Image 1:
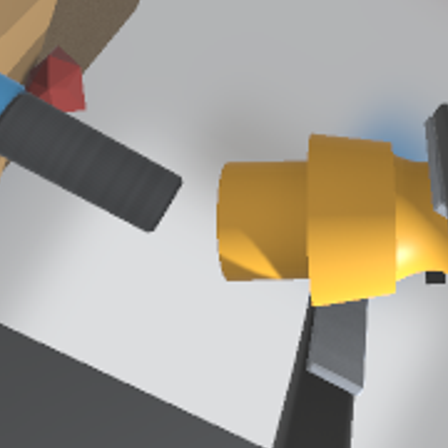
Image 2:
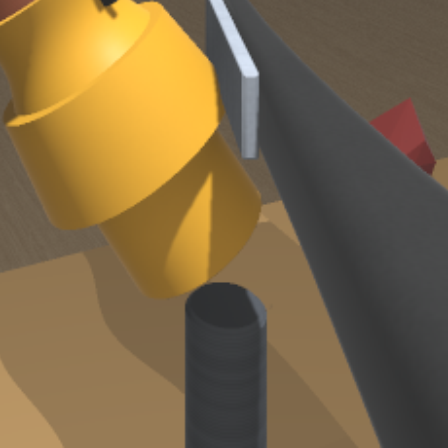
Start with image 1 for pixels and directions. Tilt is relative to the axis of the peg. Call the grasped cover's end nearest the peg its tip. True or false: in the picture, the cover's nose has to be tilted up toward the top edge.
True

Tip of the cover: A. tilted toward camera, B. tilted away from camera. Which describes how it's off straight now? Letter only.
B

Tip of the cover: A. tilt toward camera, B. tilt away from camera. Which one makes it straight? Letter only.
A

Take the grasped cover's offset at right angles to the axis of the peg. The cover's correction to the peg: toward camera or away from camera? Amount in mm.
Away from camera, 4 mm.

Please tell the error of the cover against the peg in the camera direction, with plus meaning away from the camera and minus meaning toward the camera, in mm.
-4 mm

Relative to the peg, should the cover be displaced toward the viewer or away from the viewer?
Away from the viewer

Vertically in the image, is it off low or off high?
High

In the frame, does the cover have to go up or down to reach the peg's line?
It has to go down in the frame.

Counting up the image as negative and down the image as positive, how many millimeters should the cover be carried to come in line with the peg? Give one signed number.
+3 mm
